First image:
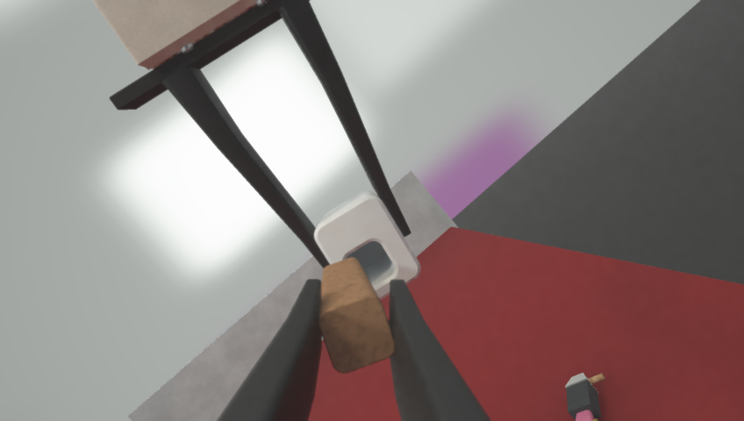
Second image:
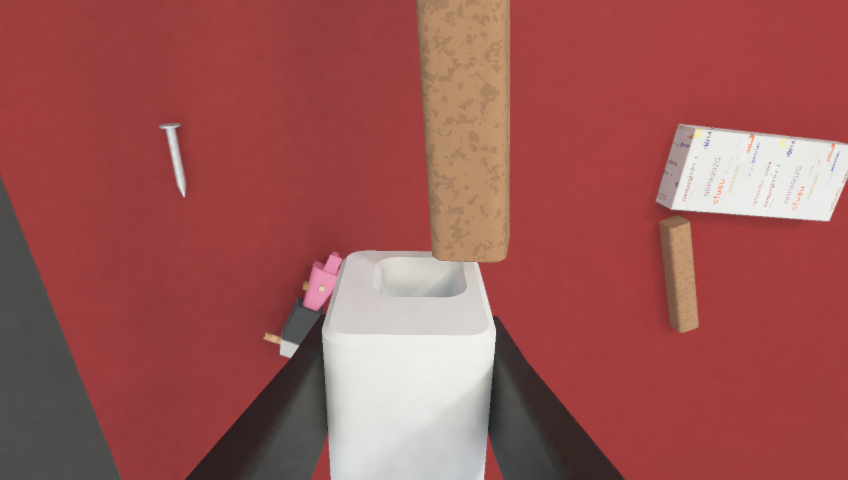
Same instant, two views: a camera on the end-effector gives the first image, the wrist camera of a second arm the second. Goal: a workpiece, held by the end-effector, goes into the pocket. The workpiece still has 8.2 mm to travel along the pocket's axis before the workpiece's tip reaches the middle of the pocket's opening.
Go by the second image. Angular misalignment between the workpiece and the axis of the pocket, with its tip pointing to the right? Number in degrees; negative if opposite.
5
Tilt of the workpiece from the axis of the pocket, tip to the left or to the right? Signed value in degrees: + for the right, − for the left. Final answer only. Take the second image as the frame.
5
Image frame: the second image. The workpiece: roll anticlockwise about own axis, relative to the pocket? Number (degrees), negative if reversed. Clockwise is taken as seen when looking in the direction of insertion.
-13
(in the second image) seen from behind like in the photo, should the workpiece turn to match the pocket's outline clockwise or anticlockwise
anticlockwise
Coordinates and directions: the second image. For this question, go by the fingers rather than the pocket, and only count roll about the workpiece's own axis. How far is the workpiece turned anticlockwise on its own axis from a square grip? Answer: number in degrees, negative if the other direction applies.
19
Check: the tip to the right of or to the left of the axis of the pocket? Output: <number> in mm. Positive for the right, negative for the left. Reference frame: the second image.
11.2
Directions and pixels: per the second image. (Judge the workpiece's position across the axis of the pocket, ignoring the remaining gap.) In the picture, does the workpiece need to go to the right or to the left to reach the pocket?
It needs to go to the left.
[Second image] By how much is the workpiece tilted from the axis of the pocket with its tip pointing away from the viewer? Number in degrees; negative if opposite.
3
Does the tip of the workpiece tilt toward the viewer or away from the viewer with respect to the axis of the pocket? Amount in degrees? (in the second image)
3 deg away
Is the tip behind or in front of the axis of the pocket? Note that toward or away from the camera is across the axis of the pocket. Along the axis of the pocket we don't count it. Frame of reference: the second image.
In front
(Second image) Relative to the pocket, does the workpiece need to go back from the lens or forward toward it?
Back from the lens, 1.5 mm.
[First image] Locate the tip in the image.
[344, 279]
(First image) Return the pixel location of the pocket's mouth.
[370, 266]
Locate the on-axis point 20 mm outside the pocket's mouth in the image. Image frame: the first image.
[372, 276]
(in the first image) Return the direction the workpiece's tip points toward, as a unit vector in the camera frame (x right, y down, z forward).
[-0.08, -0.02, 1.00]
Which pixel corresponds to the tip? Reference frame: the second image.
[471, 246]
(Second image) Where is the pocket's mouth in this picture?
[419, 275]
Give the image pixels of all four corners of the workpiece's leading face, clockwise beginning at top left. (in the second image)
[442, 231], [510, 232], [505, 264], [429, 261]
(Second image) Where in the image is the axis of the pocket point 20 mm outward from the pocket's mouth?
[421, 189]
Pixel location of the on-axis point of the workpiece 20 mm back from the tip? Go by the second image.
[469, 155]
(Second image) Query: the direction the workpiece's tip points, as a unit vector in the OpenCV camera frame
[0.07, 0.90, 0.42]
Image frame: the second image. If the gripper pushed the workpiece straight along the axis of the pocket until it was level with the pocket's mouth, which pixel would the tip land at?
[469, 280]
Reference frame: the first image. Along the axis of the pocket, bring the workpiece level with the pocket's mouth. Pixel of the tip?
[345, 274]
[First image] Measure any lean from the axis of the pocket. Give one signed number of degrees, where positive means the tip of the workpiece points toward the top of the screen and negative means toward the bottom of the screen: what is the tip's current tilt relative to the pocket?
-5
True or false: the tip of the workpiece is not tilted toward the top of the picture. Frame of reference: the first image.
True
